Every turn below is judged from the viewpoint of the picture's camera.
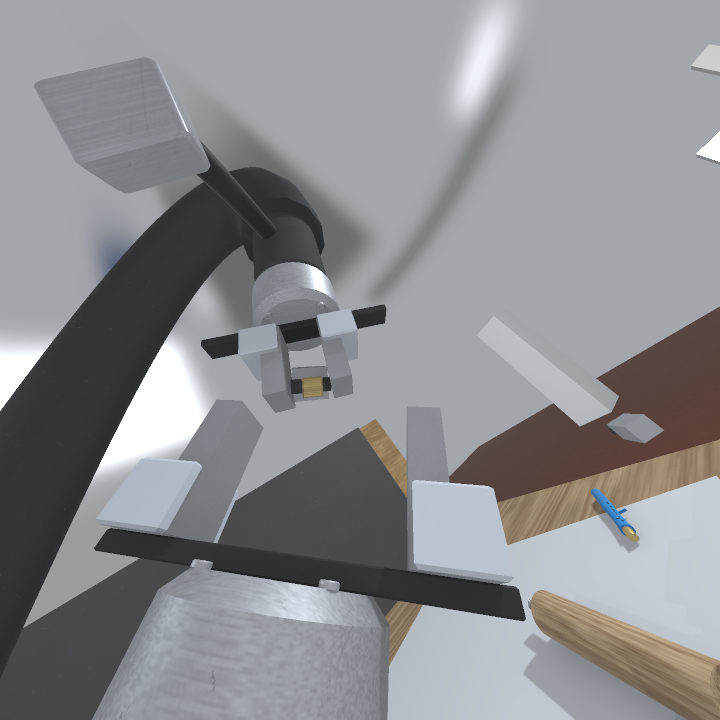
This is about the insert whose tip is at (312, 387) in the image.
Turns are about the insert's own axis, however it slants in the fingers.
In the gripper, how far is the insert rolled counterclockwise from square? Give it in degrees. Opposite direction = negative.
-10
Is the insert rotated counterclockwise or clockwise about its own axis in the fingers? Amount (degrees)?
Clockwise, 10°
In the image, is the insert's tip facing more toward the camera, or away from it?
Toward
